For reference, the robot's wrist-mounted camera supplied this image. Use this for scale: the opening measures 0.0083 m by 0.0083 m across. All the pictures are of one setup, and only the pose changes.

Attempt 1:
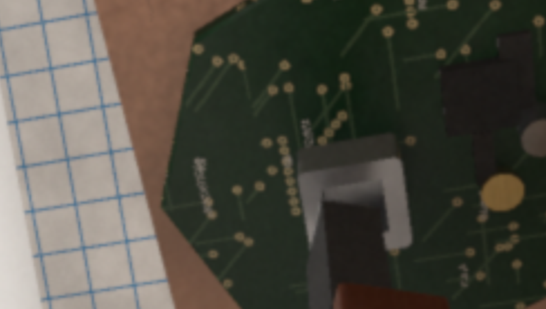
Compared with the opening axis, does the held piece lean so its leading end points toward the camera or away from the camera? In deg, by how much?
0 degrees
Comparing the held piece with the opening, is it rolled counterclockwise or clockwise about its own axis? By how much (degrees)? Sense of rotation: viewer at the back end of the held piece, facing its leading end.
Clockwise, 20 degrees
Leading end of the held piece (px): [339, 215]
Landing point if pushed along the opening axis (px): [339, 213]
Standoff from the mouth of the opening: 1 mm

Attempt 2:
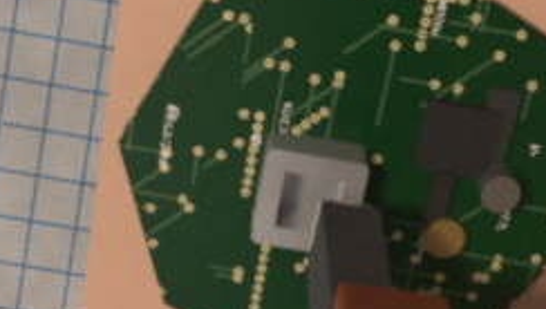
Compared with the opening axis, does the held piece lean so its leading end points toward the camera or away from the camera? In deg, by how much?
Toward, 6 degrees
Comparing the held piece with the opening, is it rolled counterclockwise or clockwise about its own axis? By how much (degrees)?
0 degrees
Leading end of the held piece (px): [339, 215]
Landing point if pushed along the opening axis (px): [339, 209]
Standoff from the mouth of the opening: 2 mm

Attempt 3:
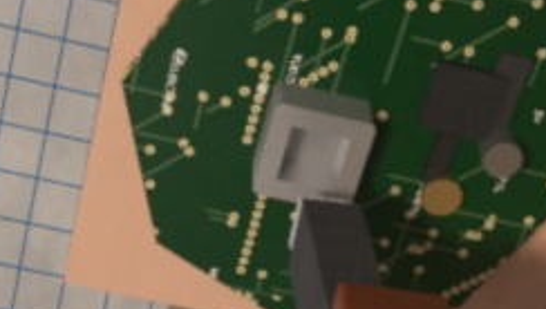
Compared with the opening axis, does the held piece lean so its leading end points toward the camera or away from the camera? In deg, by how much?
Toward, 2 degrees
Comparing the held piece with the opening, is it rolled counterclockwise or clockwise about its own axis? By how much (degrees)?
Counterclockwise, 4 degrees
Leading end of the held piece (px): [318, 211]
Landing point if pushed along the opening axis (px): [316, 191]
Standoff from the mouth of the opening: 6 mm

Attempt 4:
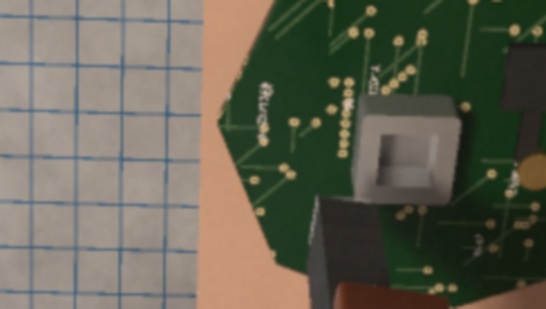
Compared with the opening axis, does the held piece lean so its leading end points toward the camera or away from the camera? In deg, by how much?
Toward, 1 degree
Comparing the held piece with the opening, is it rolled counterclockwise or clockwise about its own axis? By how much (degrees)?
Clockwise, 5 degrees
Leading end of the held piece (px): [338, 211]
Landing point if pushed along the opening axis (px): [331, 159]
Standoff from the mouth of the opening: 15 mm

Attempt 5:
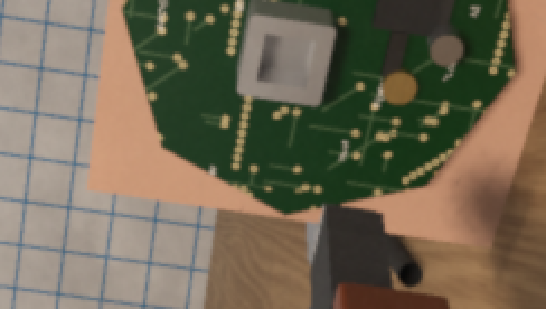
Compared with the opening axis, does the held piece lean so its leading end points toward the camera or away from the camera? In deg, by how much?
Away, 1 degree
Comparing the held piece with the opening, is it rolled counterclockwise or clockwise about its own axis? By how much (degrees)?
0 degrees
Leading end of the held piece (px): [343, 220]
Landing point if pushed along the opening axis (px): [324, 66]
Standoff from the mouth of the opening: 50 mm
